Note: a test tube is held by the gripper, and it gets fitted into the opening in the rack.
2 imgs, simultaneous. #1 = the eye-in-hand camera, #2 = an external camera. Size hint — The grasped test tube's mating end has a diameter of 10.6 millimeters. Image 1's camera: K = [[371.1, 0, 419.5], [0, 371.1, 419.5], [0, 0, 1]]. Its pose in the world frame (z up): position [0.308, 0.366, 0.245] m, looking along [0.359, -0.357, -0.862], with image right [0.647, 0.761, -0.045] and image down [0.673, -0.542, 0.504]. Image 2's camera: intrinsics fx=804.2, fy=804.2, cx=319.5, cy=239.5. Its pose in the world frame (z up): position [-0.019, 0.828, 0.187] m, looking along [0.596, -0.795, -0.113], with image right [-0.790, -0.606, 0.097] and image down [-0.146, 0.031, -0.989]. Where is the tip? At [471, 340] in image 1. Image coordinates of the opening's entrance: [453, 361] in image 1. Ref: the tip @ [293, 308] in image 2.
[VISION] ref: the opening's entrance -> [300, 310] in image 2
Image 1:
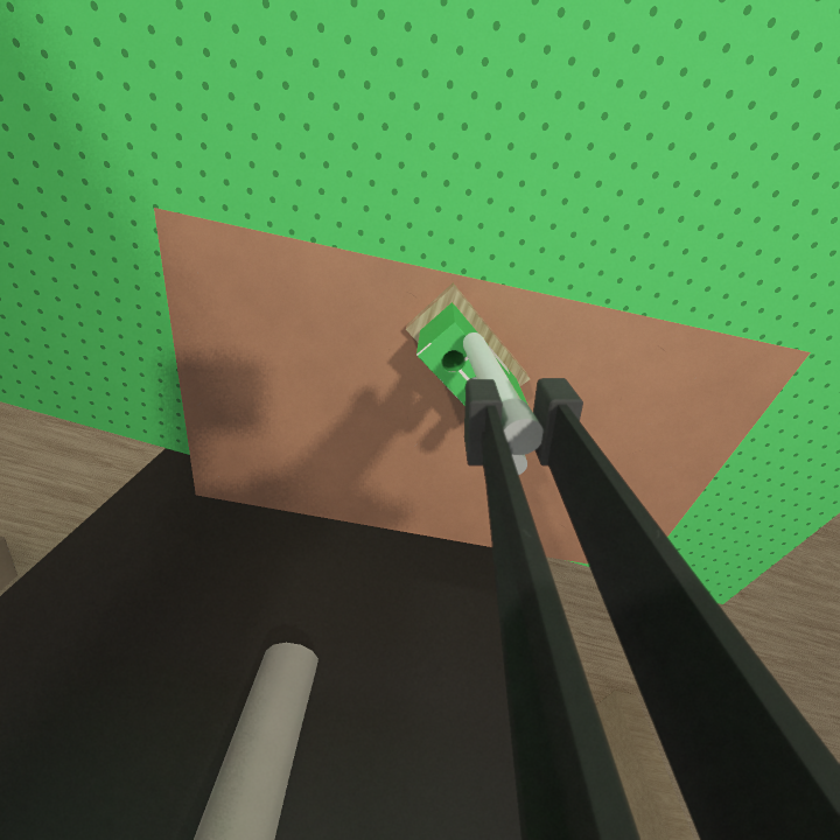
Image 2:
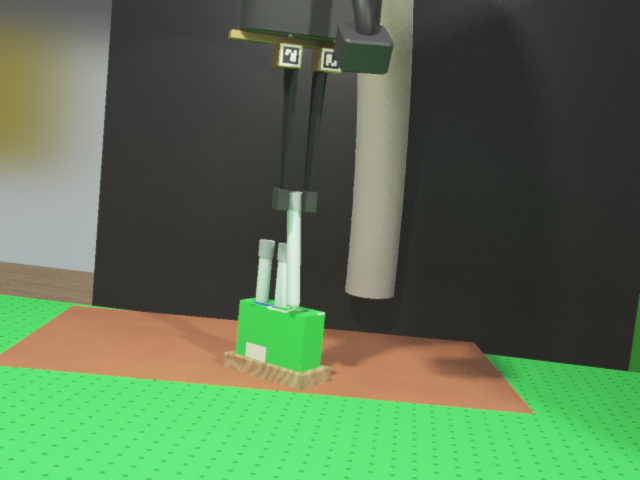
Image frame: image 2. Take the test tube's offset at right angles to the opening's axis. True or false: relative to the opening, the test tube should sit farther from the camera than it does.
True
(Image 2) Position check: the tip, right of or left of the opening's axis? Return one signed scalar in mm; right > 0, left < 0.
-5.7
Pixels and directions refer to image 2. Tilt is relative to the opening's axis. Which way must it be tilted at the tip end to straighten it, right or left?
left
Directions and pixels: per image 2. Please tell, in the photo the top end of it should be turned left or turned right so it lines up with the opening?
right
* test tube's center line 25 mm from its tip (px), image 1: [481, 357]
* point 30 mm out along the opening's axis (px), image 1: [455, 385]
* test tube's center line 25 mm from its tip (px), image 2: [293, 277]
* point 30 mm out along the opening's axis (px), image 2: [303, 273]
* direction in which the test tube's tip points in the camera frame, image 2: [-0.01, 0.99, 0.14]
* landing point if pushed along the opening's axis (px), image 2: [292, 313]
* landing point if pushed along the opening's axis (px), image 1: [471, 337]
